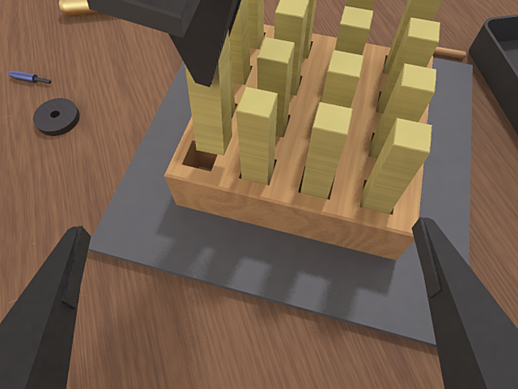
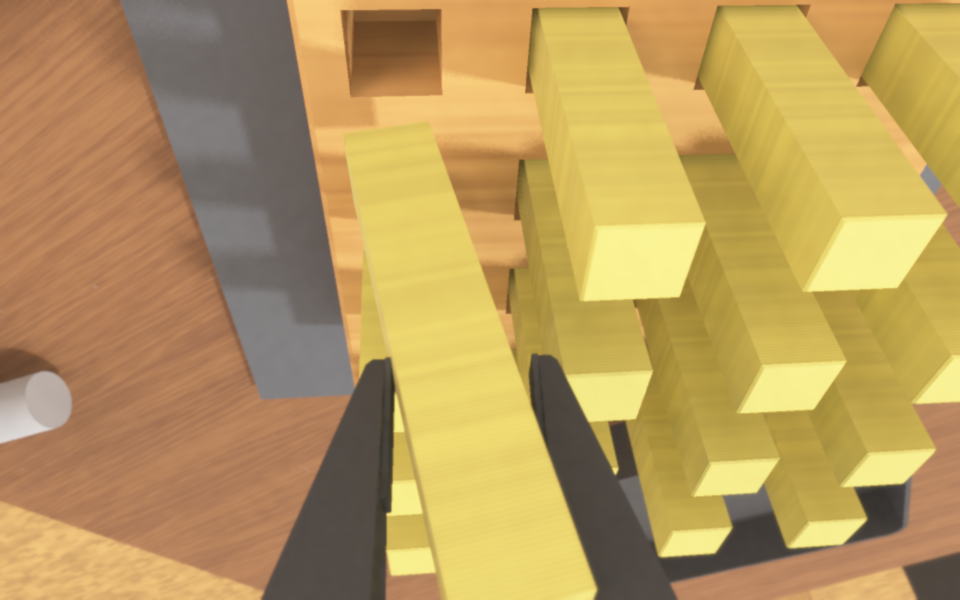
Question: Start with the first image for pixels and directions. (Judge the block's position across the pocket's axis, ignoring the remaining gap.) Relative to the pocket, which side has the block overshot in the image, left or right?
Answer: Right
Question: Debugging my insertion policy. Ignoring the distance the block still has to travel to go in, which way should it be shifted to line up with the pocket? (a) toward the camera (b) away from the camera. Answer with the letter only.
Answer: b
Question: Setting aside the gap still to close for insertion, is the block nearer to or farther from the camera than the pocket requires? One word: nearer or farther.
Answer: nearer
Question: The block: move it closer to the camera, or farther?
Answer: Farther
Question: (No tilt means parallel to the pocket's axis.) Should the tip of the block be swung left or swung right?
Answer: It should be swung right.
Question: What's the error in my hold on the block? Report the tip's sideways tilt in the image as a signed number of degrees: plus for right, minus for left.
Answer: -4°
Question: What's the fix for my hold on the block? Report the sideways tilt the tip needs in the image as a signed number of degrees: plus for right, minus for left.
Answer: 4°
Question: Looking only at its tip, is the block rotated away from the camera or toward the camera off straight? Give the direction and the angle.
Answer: Toward the camera, 9°
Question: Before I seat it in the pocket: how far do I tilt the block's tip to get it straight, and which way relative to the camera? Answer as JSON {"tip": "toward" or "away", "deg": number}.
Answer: {"tip": "away", "deg": 9}
